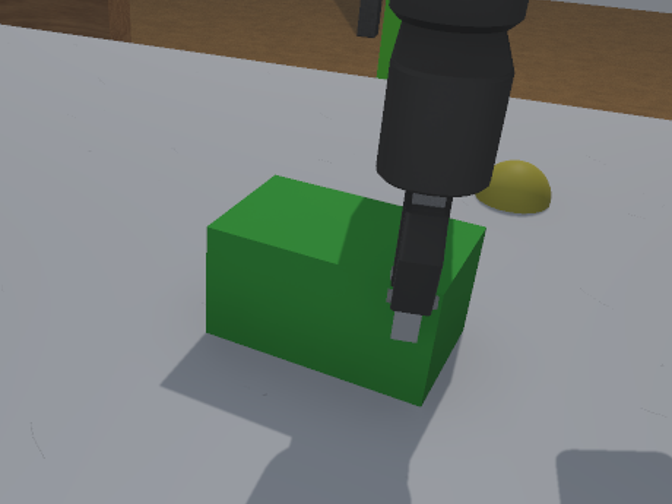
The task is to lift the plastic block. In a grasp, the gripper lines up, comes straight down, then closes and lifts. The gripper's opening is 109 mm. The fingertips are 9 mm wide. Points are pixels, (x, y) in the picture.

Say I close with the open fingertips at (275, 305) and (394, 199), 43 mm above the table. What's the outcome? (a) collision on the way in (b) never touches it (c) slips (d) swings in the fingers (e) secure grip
e
